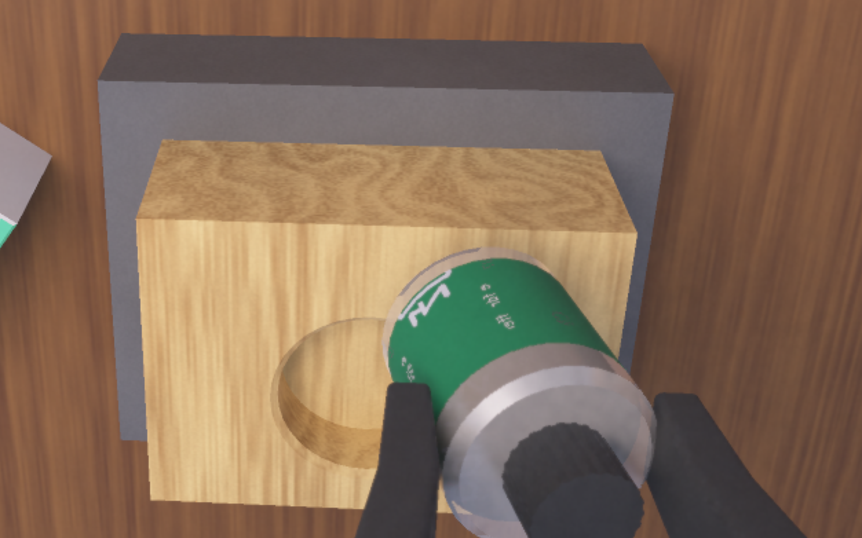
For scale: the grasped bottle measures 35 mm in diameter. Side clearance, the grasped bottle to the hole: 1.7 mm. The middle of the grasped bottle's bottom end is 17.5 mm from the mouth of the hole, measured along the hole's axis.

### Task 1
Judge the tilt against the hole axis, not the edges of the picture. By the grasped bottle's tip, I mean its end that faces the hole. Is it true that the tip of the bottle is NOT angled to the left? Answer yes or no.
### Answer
no

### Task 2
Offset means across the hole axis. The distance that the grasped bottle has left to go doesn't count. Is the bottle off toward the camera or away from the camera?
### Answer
toward the camera

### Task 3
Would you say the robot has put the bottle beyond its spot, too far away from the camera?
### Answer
No

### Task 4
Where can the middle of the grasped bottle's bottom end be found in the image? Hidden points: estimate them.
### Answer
(471, 325)

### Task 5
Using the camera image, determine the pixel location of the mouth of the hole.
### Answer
(368, 401)

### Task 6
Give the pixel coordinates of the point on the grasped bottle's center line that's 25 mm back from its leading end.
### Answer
(519, 405)

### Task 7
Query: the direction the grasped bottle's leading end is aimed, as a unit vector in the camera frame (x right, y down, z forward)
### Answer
[-0.16, -0.42, 0.89]

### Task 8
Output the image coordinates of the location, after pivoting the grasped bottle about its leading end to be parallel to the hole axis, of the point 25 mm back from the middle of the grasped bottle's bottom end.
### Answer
(485, 407)

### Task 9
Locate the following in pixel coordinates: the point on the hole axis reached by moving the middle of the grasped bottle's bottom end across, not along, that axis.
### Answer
(370, 455)

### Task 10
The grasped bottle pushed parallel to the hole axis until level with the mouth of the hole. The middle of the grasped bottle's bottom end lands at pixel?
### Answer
(463, 276)

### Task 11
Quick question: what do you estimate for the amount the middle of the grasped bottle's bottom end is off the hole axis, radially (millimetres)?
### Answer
35.5
